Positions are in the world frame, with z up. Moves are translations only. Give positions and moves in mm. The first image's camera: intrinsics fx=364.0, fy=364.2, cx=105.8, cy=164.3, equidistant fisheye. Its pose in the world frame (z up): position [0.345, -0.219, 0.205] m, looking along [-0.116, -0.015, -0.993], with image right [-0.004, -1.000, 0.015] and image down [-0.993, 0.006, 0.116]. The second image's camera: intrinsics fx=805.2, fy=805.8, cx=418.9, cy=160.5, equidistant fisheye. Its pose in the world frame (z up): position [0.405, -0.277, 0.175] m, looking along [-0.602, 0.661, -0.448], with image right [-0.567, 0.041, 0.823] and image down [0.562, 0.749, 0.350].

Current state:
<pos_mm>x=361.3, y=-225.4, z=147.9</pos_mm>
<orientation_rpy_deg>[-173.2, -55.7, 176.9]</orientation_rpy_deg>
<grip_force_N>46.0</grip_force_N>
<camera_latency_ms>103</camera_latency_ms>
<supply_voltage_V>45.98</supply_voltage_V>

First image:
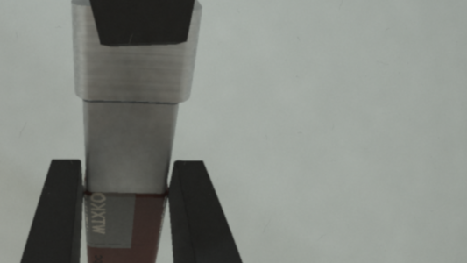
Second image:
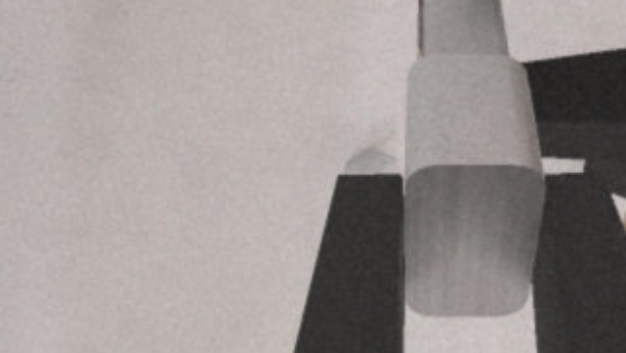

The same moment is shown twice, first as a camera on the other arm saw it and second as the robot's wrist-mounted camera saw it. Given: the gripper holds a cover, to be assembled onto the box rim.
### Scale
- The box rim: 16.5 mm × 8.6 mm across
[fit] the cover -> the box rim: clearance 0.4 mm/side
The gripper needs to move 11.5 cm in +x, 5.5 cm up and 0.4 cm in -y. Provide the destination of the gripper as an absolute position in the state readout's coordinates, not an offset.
x=476.3, y=-229.4, z=202.9
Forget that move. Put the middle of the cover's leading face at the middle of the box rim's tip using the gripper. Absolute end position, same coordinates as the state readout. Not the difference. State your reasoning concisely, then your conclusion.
Now at x=361.3, y=-225.4, z=147.9
Move by x=-0.9, y=0.2, z=-0.4
x: 361.3 - 0.9 = 360.4
y: -225.4 + 0.2 = -225.2
z: 147.9 - 0.4 = 147.5
=> x=360.4, y=-225.2, z=147.5
